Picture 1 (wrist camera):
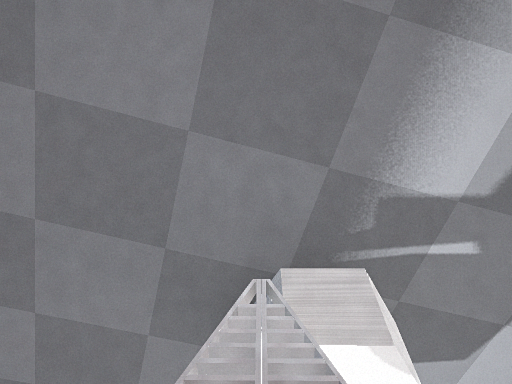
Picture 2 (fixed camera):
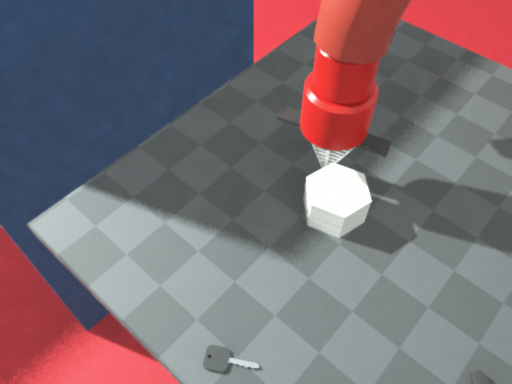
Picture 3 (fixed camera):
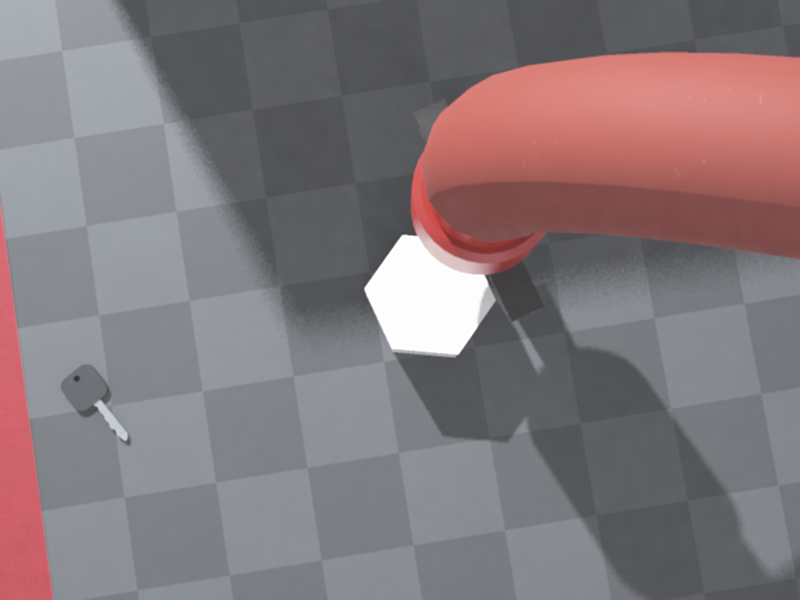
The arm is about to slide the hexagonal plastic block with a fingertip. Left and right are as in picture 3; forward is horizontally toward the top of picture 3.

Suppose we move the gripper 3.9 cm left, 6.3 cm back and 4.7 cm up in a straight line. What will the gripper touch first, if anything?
The hexagonal plastic block
